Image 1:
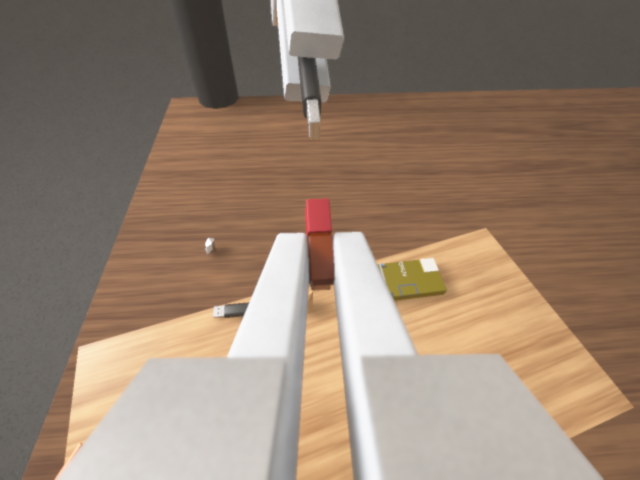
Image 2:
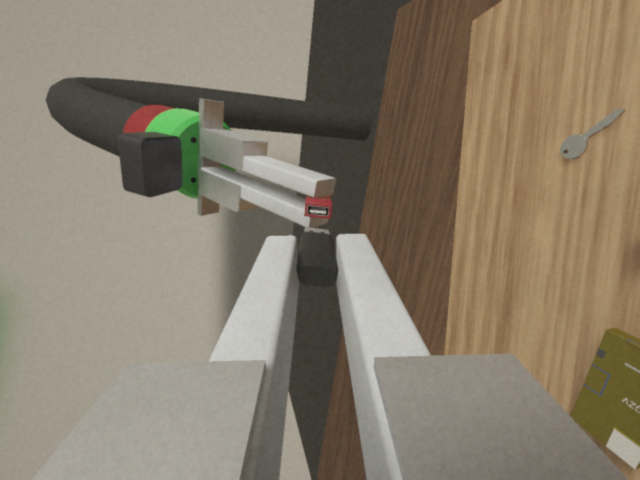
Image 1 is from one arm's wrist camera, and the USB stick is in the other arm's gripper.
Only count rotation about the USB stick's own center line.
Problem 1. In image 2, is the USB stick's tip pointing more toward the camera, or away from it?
Away
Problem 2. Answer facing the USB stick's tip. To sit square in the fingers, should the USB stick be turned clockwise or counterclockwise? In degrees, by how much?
Clockwise, 9.1 degrees
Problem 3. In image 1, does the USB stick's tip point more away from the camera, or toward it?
Toward
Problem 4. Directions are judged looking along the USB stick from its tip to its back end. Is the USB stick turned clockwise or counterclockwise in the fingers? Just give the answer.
Counterclockwise
